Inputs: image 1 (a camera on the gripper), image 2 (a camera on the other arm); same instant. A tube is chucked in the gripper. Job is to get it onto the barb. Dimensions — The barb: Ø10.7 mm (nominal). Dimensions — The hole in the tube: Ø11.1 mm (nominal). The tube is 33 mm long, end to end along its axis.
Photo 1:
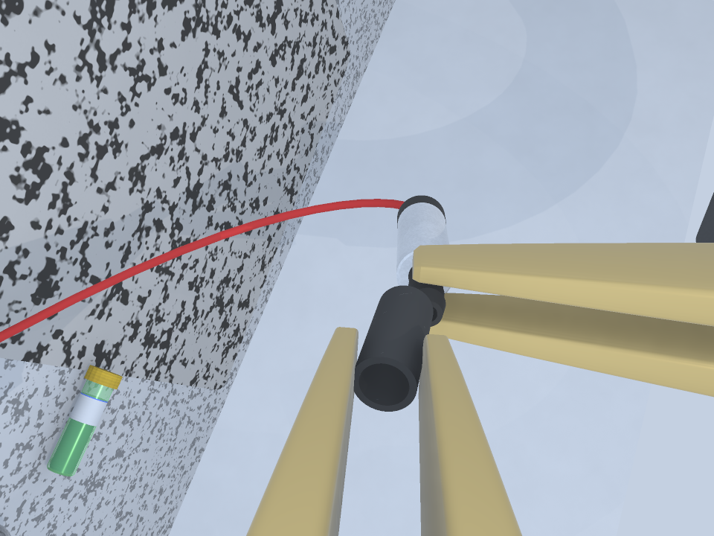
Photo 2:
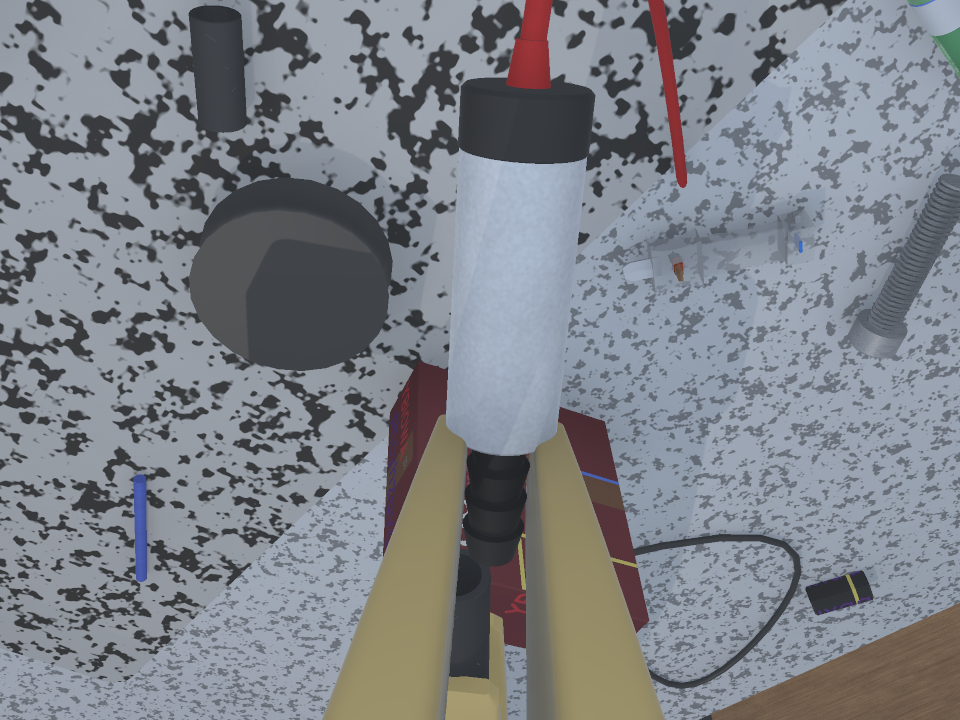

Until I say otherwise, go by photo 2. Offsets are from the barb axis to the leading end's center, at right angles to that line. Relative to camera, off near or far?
Far

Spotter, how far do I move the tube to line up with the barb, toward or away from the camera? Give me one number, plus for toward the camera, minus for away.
+7.0 mm

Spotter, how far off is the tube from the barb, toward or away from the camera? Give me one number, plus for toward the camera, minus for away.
-7.0 mm

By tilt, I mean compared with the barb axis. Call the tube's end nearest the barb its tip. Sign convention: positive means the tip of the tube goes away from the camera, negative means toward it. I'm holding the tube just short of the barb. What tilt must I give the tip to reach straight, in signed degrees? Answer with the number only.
8

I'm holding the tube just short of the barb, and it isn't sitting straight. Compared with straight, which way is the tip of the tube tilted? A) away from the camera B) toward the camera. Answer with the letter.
B

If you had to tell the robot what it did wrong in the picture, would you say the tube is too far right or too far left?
I'd say it's too far left.

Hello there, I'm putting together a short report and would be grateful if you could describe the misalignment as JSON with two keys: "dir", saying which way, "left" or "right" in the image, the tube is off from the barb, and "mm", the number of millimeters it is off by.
{"dir": "left", "mm": 6.7}

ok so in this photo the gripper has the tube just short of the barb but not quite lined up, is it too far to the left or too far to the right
too far to the left

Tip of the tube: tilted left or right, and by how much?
Left by 3°

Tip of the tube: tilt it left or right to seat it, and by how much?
Right by 3°
